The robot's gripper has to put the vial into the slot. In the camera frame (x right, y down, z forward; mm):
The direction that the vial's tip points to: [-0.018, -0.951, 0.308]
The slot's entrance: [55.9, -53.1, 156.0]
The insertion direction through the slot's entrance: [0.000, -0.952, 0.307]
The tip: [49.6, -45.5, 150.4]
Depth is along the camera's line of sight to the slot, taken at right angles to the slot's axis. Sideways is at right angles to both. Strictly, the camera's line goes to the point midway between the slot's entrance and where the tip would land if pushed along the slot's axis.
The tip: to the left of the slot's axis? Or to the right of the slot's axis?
left
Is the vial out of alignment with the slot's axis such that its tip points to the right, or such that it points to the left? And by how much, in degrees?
1° left
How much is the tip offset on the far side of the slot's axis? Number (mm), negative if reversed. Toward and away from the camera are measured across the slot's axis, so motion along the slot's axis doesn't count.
-5
